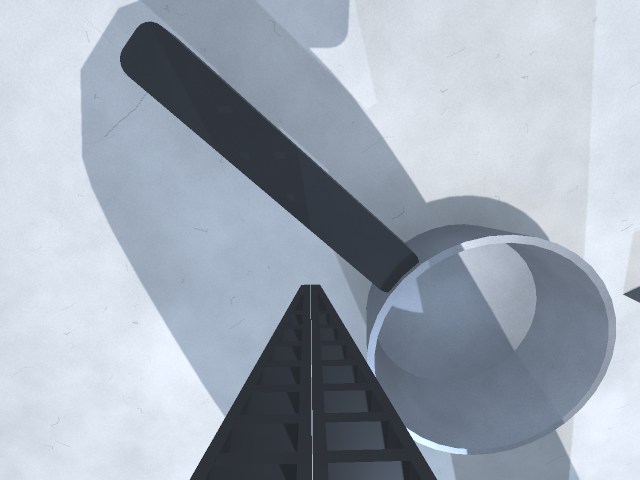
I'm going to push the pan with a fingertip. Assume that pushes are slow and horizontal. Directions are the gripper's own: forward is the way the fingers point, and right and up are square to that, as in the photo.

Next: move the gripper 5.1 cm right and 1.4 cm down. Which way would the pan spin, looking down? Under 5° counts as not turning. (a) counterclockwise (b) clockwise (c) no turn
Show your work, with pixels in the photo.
The push goes from (310, 292) to (421, 318).
In the photo, it goes mostly right.
The center of mass is at (449, 309). Projected to the push's height, it's at (466, 332).
The push's line passes through the center of mass.
Pushing right, through the center of mass, slides it with almost no turn.
Answer: c

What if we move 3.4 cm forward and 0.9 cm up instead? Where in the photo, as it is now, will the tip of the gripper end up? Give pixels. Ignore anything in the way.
(310, 251)

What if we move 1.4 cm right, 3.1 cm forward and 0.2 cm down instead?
(337, 272)

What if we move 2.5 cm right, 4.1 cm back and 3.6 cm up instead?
(388, 239)

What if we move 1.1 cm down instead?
(310, 315)

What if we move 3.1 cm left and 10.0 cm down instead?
(252, 469)

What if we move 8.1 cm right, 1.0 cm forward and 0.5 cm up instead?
(480, 271)

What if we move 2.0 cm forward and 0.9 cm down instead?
(310, 293)

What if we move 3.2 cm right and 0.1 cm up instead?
(380, 290)
